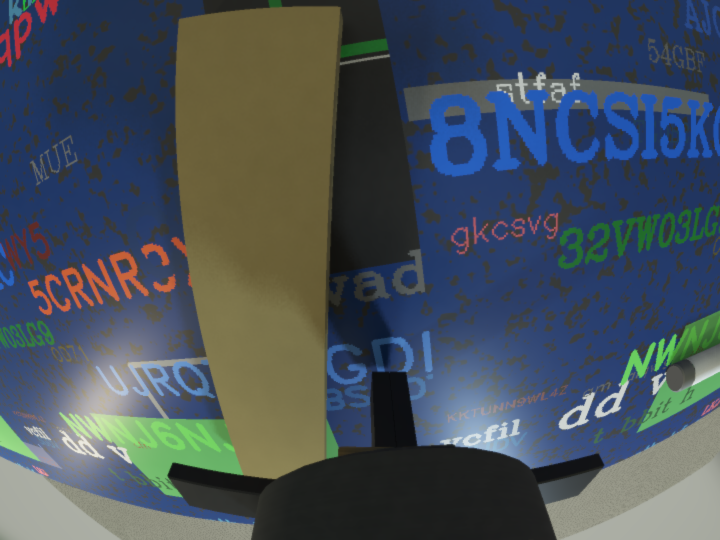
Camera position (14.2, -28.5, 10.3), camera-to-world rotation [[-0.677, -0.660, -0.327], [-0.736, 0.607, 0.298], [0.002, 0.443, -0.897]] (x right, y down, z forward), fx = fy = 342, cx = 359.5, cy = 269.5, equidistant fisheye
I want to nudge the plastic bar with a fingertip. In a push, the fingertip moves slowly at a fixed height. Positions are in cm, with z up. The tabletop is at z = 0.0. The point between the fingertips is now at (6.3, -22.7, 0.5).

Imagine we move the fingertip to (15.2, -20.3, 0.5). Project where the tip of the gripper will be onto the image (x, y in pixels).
(171, 271)

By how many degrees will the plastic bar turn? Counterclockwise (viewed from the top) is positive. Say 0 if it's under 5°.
0

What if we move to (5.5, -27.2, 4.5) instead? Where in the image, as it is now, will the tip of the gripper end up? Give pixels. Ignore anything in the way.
(532, 409)

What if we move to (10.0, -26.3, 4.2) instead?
(414, 332)

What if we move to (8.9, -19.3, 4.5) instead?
(263, 468)
